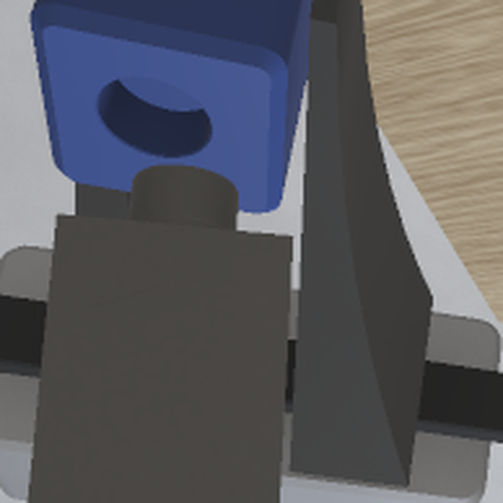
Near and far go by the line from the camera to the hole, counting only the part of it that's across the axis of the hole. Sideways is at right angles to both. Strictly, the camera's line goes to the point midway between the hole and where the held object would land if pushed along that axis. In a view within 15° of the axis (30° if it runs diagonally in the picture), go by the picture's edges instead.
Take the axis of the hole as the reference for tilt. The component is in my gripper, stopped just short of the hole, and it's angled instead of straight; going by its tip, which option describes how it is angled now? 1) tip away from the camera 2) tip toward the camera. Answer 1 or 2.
2

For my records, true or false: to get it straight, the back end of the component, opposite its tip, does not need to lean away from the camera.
True

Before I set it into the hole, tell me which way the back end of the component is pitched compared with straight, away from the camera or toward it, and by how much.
Away from the camera by 15°

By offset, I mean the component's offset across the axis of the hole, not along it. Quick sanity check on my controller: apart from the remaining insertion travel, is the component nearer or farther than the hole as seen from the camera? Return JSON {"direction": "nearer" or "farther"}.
{"direction": "nearer"}

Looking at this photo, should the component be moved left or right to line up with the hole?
It should be moved left.

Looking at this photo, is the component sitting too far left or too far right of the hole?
It's sitting too far right.

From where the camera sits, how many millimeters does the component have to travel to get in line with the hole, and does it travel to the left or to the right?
3.7 mm, to the left

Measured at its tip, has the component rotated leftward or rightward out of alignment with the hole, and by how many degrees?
Leftward, 9°
